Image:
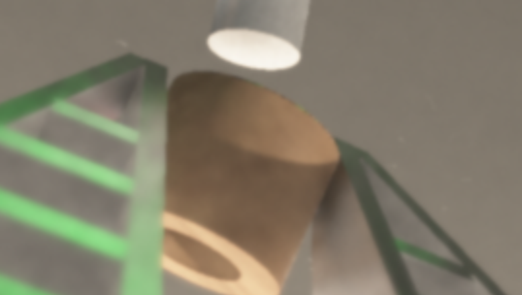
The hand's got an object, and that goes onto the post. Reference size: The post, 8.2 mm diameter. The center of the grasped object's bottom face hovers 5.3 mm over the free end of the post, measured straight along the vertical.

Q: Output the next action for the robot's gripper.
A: Swing the object's rear end 14° right and 3° to the far side, pivoting on its leading end. Move the object 1 mm left and 3 mm to the near side. Then slide it straight on.
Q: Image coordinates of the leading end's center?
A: (255, 121)
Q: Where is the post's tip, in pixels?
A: (253, 49)
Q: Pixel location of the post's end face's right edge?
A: (298, 58)
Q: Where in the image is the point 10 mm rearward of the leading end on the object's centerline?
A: (208, 218)
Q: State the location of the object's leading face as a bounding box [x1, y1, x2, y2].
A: [172, 68, 340, 170]
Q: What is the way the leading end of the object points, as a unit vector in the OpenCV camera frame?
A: [0.41, -0.81, 0.43]
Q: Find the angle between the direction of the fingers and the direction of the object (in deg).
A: 49
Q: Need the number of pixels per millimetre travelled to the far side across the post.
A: 4.3
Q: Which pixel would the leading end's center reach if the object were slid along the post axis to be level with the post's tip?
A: (265, 66)
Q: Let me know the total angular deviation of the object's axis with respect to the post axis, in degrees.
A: 14
